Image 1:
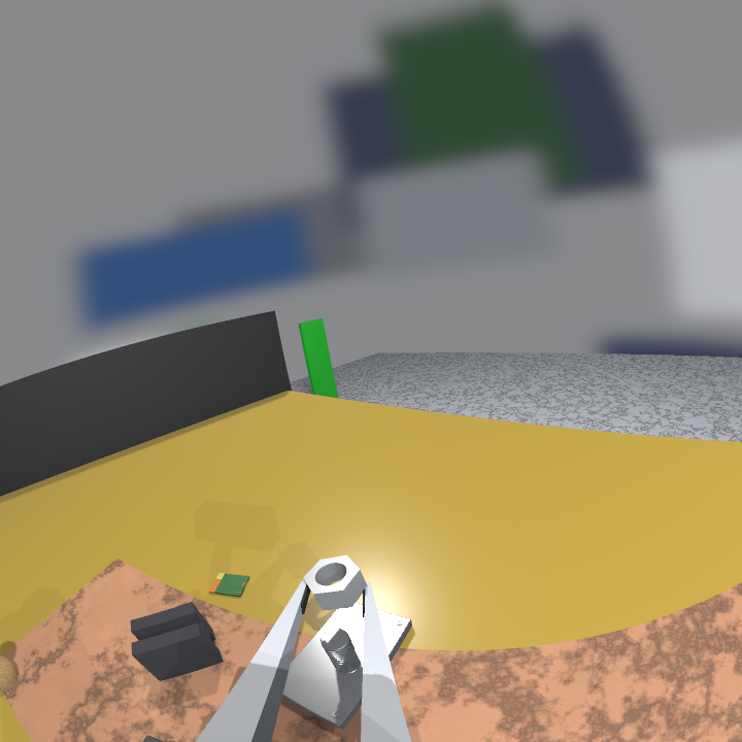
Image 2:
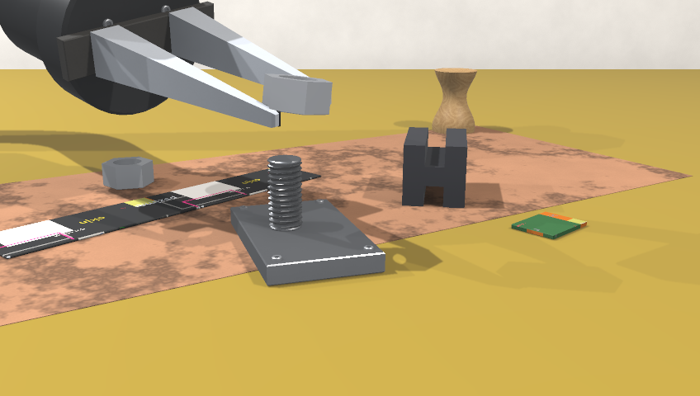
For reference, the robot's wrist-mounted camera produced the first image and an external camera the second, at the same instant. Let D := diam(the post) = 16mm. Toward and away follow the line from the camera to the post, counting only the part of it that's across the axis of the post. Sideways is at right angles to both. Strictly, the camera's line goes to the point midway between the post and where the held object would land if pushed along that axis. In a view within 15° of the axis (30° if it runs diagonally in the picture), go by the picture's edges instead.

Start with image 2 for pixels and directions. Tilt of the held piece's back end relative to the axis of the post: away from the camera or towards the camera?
away
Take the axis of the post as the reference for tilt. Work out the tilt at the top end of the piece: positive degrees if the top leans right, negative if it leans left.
+6°
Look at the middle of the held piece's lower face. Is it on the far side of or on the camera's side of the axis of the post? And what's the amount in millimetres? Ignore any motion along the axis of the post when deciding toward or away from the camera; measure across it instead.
camera's side, 16 mm
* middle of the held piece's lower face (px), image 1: (339, 591)
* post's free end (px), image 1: (334, 638)
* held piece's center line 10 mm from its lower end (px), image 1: (333, 578)
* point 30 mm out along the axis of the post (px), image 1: (319, 608)
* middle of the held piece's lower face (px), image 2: (295, 110)
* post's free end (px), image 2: (284, 158)
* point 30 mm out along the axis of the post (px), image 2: (283, 92)
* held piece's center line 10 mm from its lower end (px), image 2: (297, 86)
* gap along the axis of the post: 25 mm
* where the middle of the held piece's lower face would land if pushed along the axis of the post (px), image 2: (295, 166)
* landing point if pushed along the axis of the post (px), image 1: (349, 616)
